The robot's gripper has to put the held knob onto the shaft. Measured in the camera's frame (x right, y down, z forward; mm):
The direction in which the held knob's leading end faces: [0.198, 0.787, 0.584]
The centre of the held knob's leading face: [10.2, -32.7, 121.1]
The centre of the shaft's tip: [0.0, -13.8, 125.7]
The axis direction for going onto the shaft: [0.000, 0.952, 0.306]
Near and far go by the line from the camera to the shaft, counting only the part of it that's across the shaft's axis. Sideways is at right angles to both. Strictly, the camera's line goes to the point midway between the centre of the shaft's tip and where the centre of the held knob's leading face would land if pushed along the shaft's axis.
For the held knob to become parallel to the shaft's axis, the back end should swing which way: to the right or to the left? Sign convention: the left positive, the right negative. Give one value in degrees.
-11

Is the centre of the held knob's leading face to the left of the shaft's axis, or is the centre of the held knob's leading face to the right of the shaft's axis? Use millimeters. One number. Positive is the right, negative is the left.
10.1

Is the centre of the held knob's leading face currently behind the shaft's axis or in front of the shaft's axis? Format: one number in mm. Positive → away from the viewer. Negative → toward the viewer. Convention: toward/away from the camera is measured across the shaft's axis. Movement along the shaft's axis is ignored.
1.8

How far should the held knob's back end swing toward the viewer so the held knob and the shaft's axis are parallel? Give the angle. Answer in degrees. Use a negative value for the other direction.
-19
